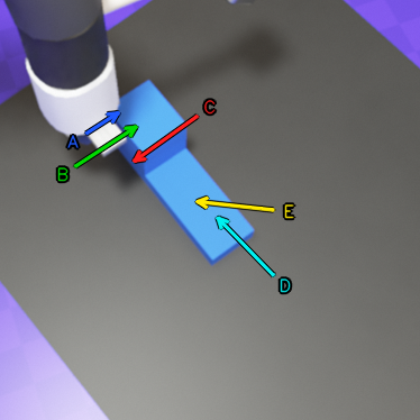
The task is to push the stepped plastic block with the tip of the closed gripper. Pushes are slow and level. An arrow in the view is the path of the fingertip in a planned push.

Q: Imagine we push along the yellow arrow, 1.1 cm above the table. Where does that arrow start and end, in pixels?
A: From (273, 209) to (197, 201)

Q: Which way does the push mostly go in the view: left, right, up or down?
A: left

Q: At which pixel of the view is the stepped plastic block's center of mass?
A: (164, 156)

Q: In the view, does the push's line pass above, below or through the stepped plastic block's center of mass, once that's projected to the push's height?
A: Below it

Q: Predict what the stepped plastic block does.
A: It slides, and turns clockwise by about 20° (seen from above).
